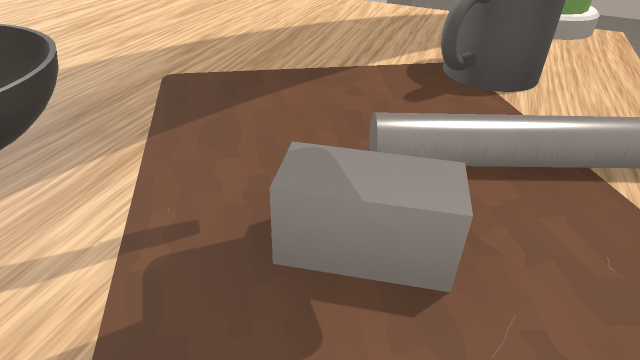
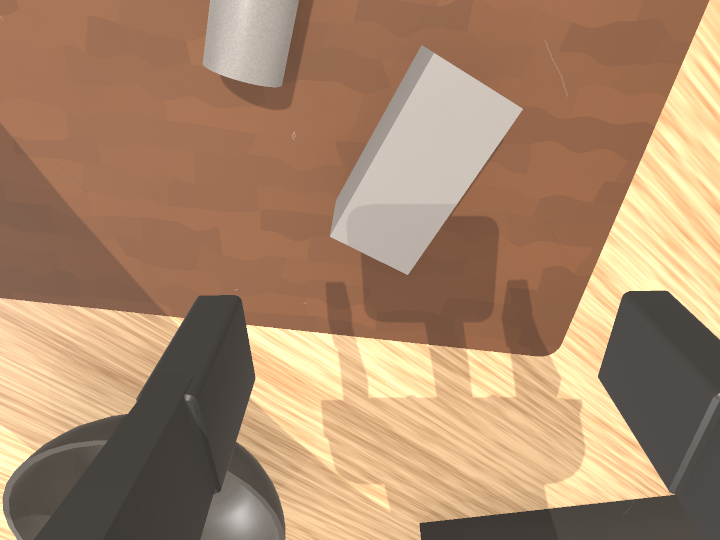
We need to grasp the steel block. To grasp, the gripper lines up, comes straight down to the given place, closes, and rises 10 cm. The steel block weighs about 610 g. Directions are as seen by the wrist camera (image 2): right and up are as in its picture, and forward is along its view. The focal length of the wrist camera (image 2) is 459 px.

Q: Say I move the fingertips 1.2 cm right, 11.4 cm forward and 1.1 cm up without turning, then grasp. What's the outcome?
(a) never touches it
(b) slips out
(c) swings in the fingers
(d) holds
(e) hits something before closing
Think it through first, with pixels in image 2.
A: Open fingertips: [339, 274] and [492, 272]
Their height above the table: 0.9 cm
Way in: clear.
Between the pads: nothing. They close 0.6 cm to the side of it.
Answer: a

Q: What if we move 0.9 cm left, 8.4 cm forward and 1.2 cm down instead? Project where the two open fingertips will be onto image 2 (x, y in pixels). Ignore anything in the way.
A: [280, 336] and [459, 335]
